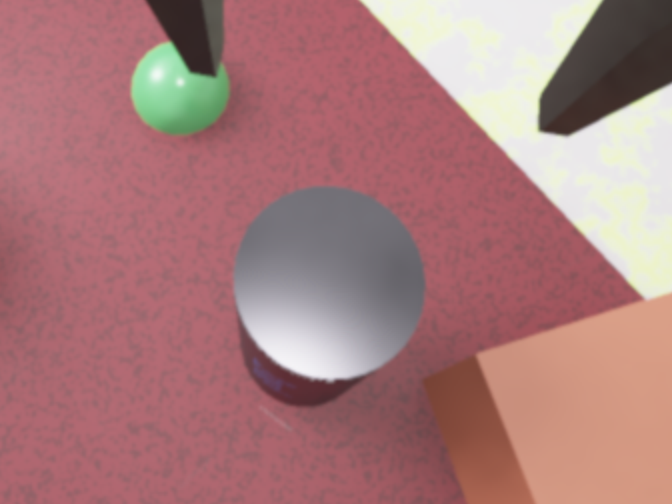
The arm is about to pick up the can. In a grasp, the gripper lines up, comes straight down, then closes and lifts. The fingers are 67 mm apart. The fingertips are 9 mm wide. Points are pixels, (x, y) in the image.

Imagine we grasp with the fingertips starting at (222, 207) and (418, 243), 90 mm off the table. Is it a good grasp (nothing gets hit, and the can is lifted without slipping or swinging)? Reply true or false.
false
